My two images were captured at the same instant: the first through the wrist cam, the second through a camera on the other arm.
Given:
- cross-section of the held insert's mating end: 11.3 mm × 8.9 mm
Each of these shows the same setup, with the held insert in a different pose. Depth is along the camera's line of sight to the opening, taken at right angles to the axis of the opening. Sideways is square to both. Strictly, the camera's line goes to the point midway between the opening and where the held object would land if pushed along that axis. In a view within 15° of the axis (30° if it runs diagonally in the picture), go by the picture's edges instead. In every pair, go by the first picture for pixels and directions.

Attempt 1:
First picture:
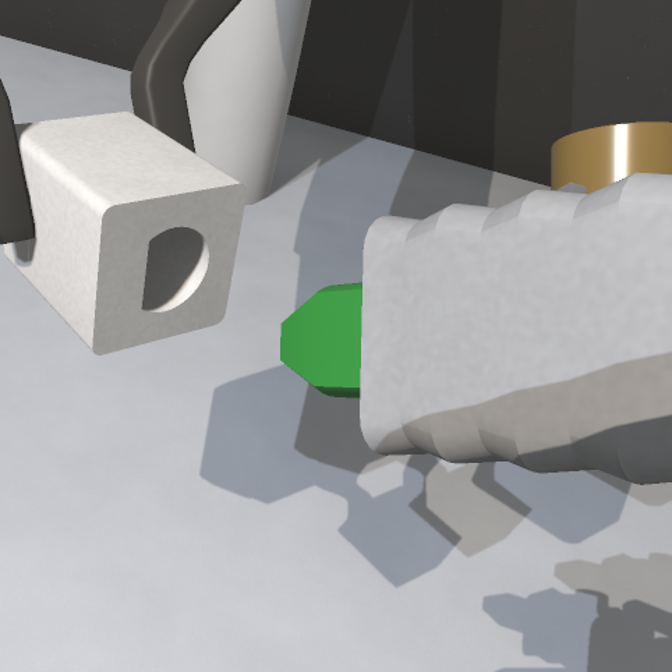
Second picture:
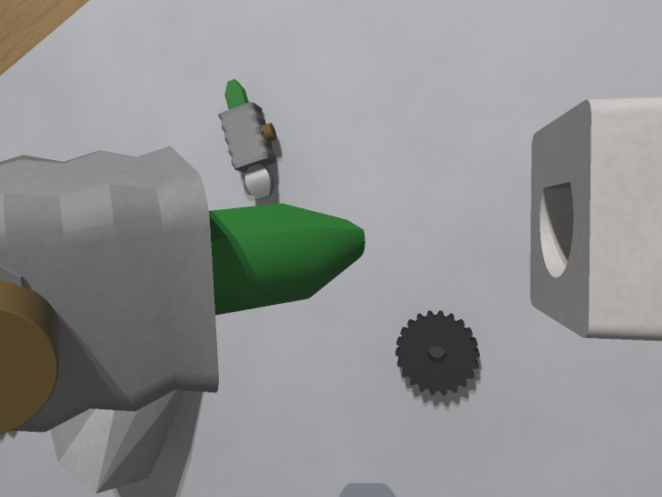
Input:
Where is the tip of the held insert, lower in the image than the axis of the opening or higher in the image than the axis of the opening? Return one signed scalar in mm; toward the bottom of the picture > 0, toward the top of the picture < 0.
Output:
-2.4
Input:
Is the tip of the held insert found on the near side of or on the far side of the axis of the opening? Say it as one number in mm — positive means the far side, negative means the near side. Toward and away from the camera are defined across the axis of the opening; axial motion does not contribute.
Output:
0.4
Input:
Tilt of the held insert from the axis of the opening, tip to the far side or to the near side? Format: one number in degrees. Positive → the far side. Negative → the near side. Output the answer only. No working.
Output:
16.8
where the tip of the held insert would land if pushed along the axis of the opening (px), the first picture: (183, 257)

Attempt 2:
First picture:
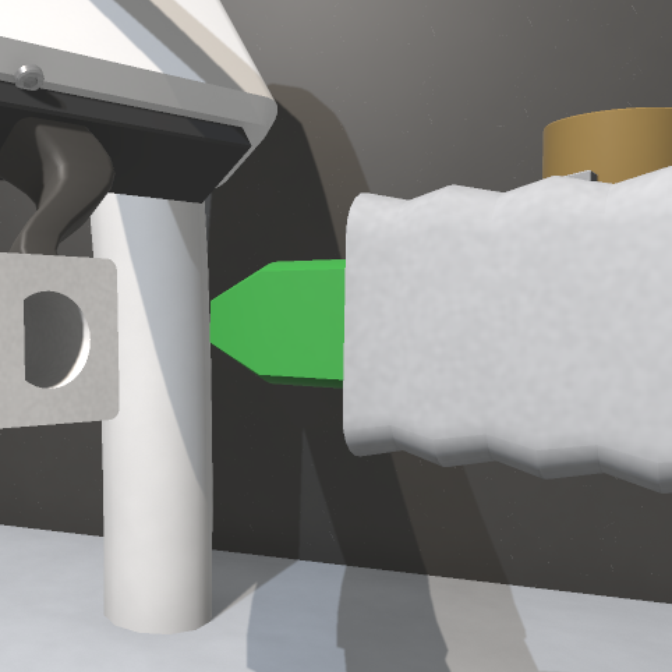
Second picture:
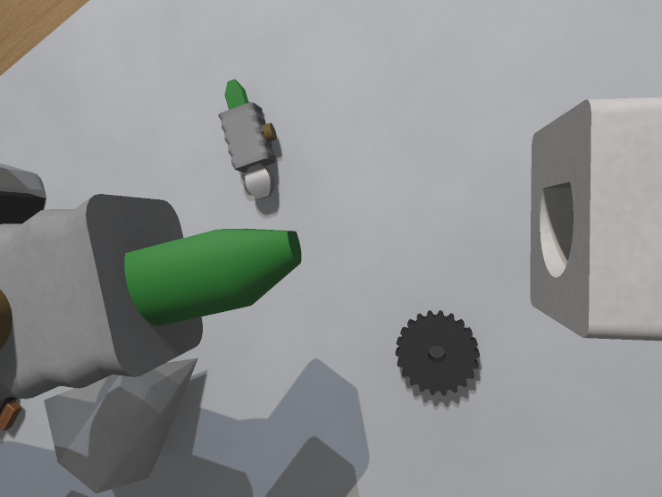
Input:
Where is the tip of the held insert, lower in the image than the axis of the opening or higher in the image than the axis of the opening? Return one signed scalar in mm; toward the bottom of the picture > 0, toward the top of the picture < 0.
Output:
-1.1
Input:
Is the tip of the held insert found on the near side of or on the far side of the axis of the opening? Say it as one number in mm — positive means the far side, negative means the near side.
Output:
2.7
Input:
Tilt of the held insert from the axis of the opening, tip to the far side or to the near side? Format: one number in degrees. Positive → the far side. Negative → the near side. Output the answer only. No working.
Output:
-14.1
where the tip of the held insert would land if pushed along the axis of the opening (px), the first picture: (68, 330)

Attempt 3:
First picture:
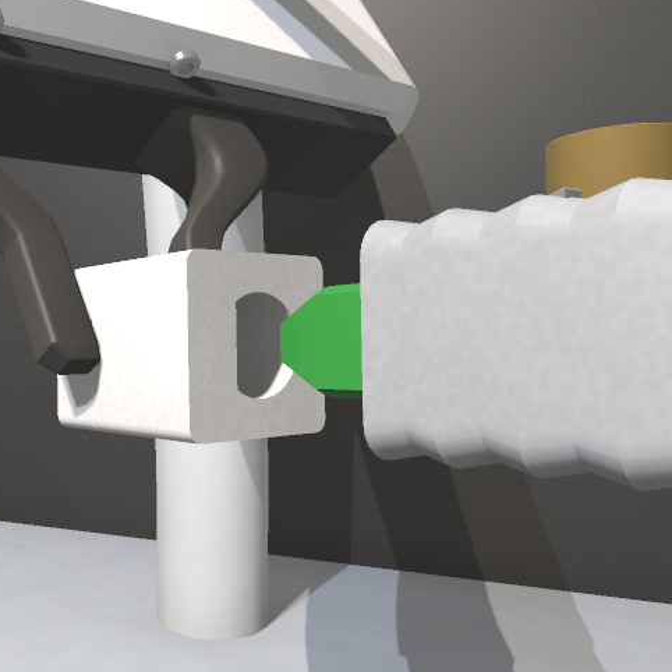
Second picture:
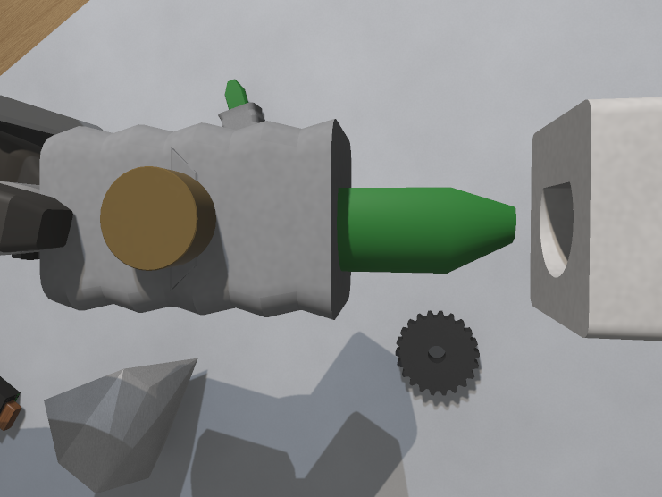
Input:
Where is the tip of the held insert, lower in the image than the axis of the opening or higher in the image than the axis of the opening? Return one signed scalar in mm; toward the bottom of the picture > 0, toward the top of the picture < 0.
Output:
-0.2
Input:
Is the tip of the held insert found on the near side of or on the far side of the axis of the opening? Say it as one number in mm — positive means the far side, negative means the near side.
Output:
0.1
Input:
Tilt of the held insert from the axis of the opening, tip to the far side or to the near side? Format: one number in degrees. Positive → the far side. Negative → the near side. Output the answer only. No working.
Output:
0.0
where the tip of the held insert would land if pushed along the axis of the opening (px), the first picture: (261, 343)

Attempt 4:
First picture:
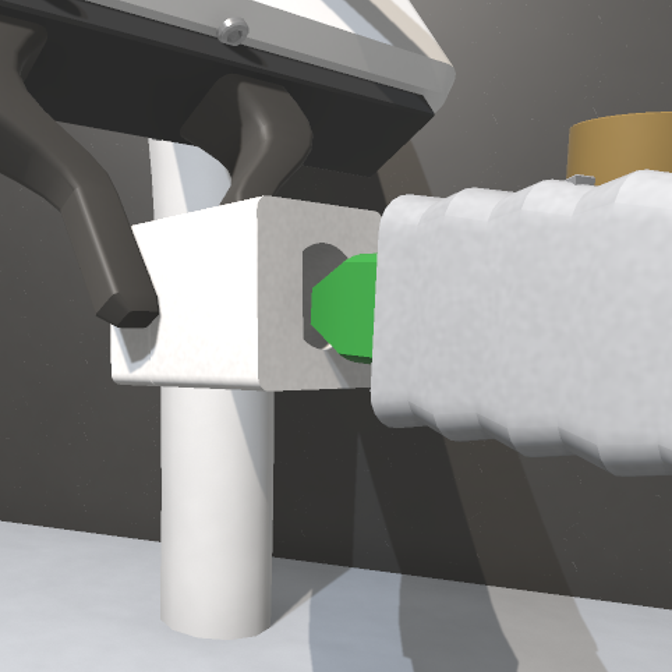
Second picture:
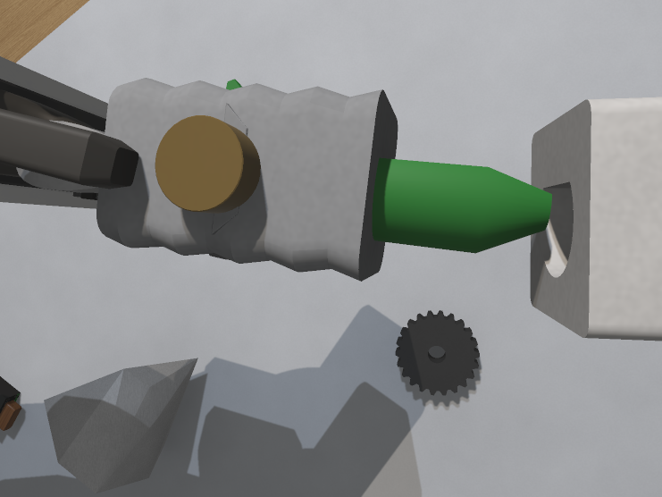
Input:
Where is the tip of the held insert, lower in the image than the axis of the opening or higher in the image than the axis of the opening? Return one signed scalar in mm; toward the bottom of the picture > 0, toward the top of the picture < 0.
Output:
1.1
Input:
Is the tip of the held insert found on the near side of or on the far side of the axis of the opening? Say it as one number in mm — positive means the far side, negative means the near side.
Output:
-1.3
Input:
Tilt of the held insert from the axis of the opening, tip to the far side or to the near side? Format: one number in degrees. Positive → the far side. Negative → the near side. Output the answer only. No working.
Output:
6.7
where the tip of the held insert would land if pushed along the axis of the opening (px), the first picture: (317, 306)

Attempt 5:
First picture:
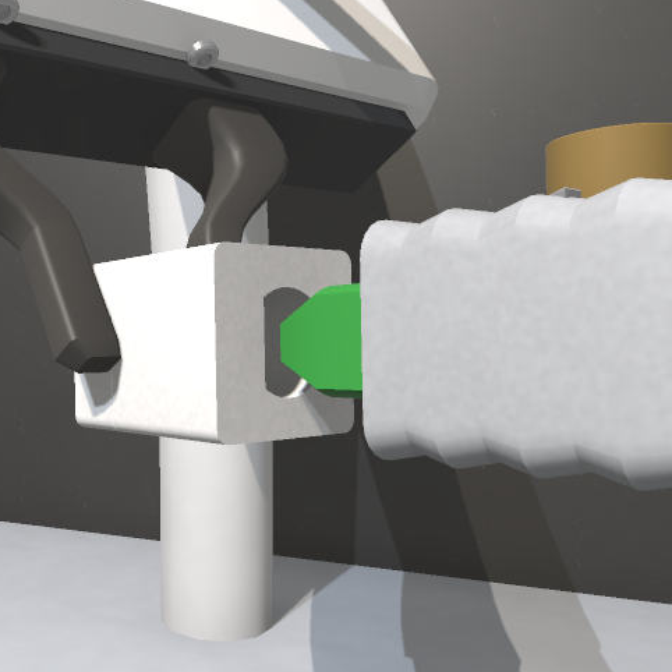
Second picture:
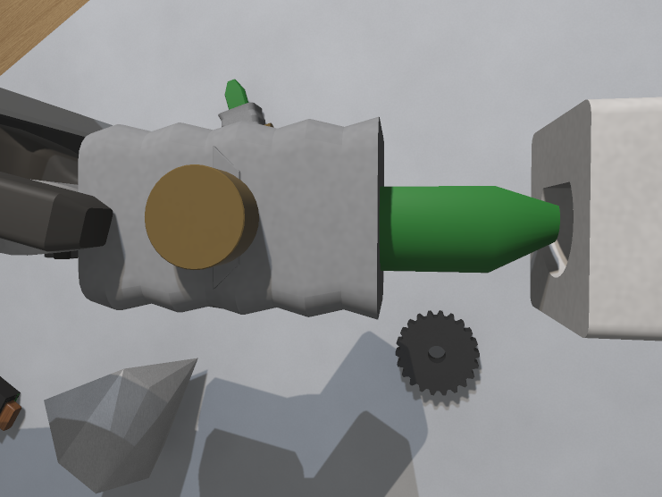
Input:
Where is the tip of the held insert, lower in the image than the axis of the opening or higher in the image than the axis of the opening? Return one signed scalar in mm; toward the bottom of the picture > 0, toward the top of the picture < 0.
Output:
0.0
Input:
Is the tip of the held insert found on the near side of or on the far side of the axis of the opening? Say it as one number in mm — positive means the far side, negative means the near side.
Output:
0.0
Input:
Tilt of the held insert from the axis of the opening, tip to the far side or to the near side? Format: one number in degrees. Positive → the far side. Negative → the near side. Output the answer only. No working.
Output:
0.0
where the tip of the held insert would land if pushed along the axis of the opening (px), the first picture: (288, 342)
